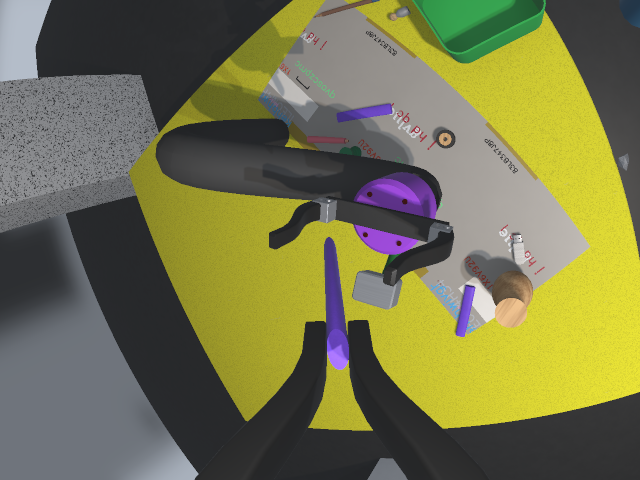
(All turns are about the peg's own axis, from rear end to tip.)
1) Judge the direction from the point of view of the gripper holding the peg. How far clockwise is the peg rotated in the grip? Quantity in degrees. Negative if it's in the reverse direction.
-4

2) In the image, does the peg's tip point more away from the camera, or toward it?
away
